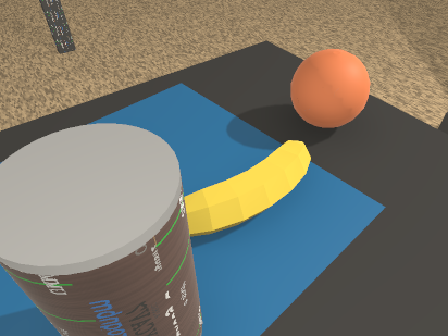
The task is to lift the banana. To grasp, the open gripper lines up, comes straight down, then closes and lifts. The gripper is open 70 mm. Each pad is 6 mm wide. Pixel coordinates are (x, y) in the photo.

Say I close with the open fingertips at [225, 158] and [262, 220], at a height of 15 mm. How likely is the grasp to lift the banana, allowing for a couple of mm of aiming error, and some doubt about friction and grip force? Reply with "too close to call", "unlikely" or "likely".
too close to call
